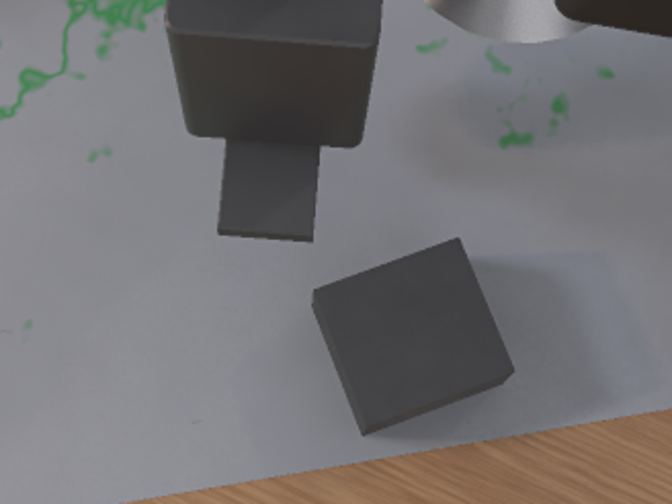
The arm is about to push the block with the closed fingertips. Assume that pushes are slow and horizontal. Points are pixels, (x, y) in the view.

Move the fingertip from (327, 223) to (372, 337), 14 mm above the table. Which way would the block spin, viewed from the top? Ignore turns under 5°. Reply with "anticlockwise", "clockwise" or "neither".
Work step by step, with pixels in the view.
In the view, it goes mostly down.
The center of mass is at (410, 337).
The push's line passes left of the center of mass.
Pushing down, left of the center of mass, turns it counterclockwise.
Answer: anticlockwise
